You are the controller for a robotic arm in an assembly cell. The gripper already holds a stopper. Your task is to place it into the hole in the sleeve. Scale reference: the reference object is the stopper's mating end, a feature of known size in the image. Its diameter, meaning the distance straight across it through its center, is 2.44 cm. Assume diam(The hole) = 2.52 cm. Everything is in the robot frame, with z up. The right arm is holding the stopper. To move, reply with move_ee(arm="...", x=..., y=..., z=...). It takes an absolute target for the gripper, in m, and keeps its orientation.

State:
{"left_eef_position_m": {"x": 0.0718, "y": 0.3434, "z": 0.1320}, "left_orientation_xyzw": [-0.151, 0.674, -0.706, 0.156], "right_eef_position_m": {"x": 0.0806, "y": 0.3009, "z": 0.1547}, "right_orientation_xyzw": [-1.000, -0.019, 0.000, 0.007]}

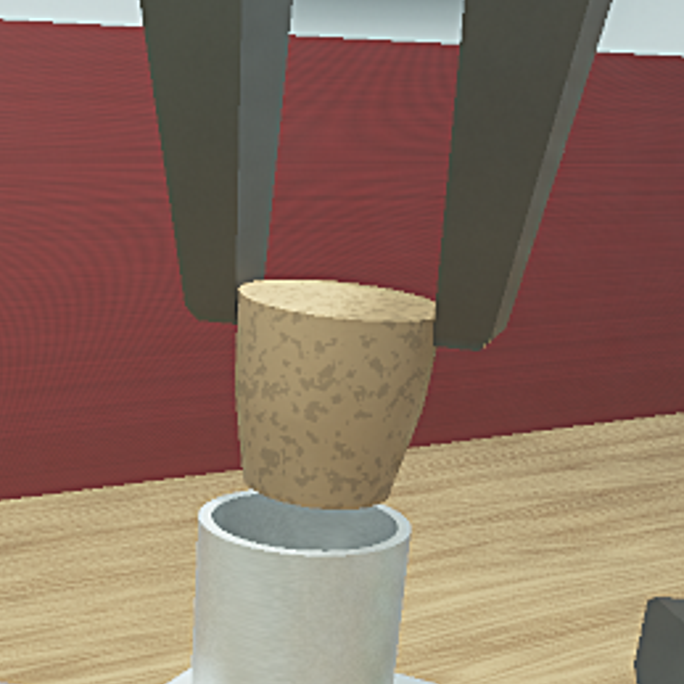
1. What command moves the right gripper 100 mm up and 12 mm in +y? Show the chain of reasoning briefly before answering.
Now at {"x": 0.0806, "y": 0.3009, "z": 0.1547}
Move by {"x": 0.0000, "y": 0.0120, "z": 0.1000}
x: 0.0806 + 0.0000 = 0.0806
y: 0.3009 + 0.0120 = 0.3129
z: 0.1547 + 0.1000 = 0.2547
So: move_ee(arm="right", x=0.0806, y=0.3129, z=0.2547)

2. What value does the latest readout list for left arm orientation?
[-0.151, 0.674, -0.706, 0.156]

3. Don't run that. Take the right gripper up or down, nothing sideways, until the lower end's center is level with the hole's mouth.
move_ee(arm="right", x=0.0806, y=0.3009, z=0.1496)
